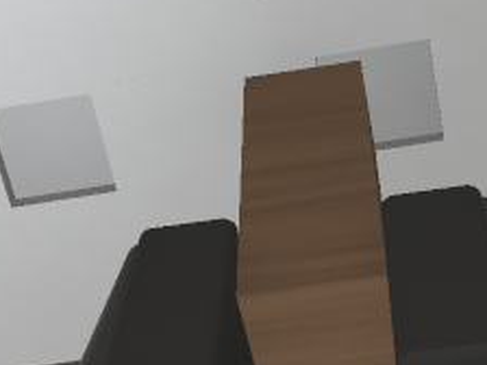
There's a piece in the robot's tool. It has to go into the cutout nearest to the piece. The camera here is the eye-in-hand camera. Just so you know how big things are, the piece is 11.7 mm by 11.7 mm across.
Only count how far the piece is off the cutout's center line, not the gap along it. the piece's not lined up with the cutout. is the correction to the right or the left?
to the right

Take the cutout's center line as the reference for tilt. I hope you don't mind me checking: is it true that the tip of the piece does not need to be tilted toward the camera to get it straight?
Yes

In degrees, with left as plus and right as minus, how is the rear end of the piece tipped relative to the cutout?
-1.8°

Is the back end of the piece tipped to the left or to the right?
right
